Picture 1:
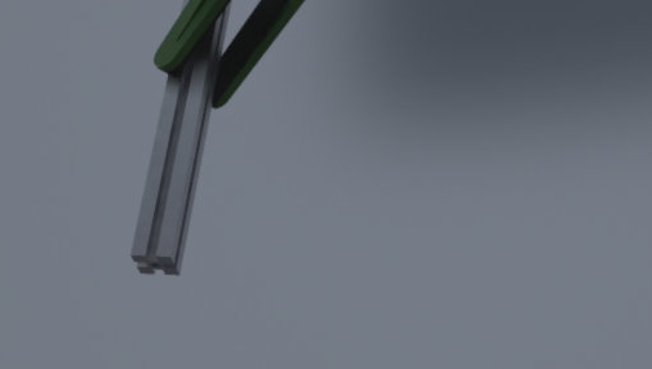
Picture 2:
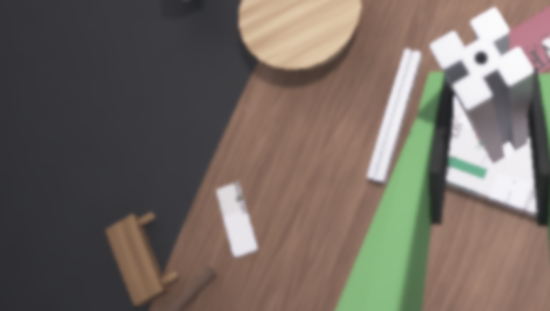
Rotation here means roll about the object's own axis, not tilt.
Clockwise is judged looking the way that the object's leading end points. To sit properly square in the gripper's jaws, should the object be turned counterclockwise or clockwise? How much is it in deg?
31° clockwise
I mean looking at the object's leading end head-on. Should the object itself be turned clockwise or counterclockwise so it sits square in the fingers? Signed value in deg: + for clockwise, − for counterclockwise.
-31
